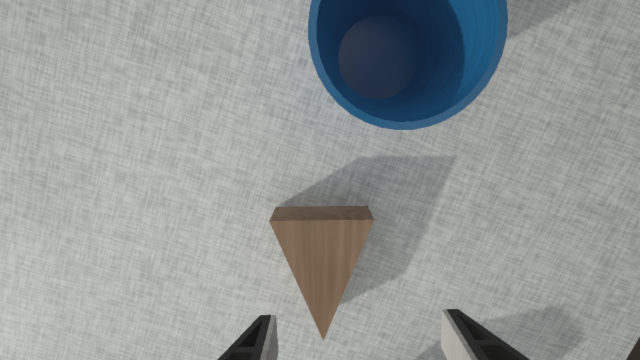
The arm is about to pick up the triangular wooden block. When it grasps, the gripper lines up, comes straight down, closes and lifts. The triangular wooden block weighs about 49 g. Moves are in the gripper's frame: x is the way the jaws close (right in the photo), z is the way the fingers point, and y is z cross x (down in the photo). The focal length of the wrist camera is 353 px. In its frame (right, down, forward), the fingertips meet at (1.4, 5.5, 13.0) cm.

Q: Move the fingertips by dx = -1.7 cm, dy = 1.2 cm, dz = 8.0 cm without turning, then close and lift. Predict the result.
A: The fingers miss it, and close on air.

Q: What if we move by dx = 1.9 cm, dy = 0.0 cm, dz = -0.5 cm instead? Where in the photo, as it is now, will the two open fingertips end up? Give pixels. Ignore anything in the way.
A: (328, 340) and (499, 335)

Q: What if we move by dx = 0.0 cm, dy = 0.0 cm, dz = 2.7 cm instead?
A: (285, 295) and (420, 291)

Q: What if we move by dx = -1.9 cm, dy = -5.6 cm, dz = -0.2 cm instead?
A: (209, 186) and (389, 179)
